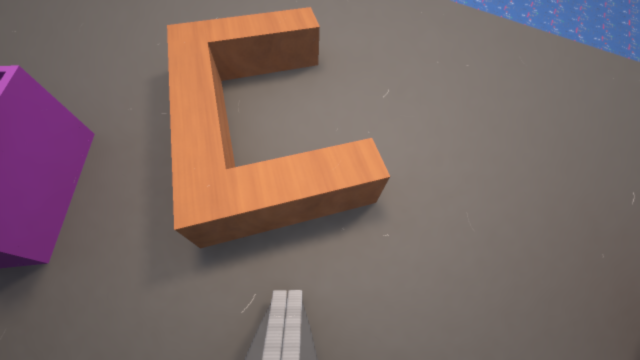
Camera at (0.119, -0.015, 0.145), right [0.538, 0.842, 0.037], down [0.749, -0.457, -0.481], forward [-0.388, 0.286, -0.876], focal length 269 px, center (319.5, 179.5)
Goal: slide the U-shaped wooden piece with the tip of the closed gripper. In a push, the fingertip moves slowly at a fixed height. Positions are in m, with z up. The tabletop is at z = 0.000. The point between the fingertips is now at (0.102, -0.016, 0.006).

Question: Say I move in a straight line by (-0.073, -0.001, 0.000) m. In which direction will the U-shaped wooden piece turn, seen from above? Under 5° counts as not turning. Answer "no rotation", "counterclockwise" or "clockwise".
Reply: clockwise

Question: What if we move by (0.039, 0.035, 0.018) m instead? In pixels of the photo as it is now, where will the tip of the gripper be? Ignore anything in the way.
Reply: (411, 330)

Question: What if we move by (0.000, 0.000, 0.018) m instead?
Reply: (284, 290)

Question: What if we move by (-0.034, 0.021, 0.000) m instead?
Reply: (290, 216)
